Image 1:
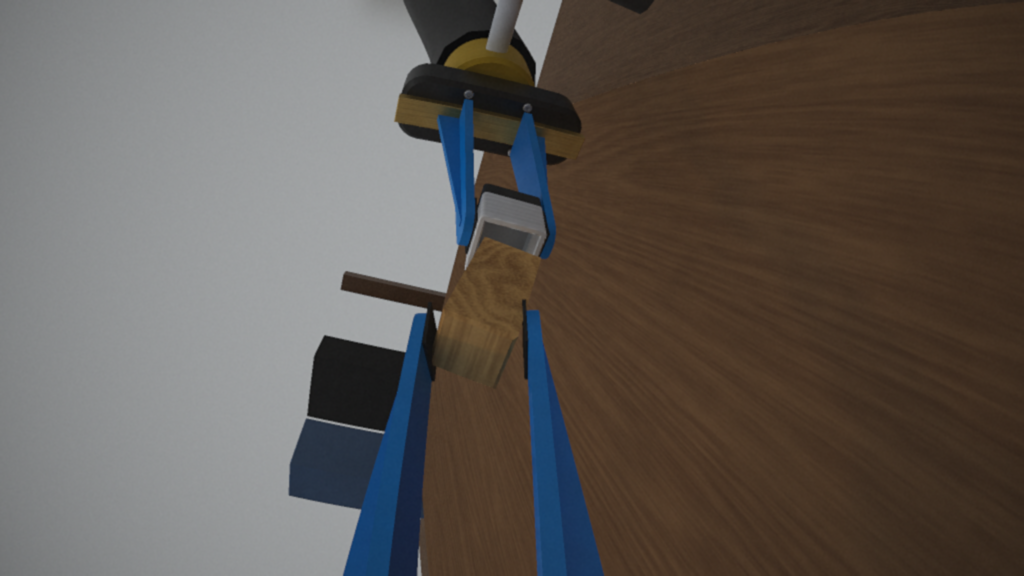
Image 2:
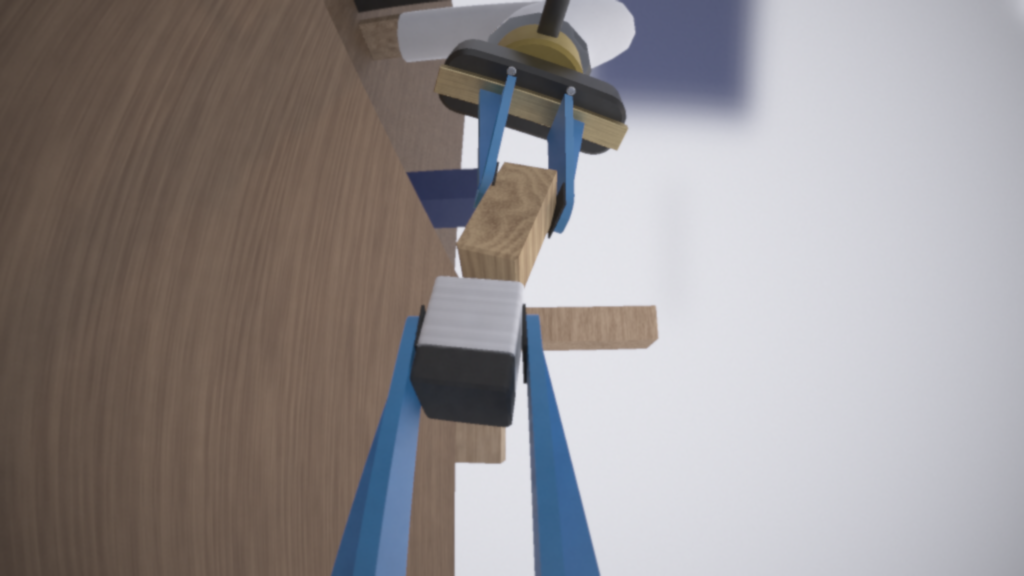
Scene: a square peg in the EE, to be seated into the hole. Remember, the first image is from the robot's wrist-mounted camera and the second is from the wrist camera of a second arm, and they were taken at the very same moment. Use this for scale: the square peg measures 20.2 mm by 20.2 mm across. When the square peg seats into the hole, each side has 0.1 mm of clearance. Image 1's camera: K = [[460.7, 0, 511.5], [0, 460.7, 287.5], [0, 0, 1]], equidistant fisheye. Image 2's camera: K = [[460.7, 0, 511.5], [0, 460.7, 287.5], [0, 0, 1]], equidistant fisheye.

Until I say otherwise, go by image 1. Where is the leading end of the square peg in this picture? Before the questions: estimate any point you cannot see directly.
(504, 270)
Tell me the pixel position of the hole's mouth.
(504, 252)
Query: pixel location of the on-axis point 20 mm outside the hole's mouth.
(504, 282)
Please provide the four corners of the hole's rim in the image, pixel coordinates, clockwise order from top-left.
(485, 222), (539, 236), (522, 281), (471, 268)
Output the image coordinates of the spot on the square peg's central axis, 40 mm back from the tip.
(475, 338)
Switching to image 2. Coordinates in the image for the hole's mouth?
(482, 305)
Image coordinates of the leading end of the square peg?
(488, 274)
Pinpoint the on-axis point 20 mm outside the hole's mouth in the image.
(491, 256)
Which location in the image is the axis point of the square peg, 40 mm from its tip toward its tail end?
(526, 196)
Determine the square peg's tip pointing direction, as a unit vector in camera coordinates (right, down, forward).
[-0.32, 0.74, -0.59]
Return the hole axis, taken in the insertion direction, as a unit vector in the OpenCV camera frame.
[-0.12, 0.77, -0.62]
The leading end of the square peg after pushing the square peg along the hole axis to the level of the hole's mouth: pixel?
(482, 305)
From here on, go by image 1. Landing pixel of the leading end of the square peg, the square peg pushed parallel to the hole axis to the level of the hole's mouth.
(504, 252)
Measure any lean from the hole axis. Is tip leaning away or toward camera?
away
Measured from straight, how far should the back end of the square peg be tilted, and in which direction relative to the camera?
3°, away from the camera
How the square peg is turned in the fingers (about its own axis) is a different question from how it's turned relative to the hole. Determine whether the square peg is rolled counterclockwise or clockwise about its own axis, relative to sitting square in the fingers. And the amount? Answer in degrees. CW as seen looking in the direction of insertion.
Clockwise, 19 degrees
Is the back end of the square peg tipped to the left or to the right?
left
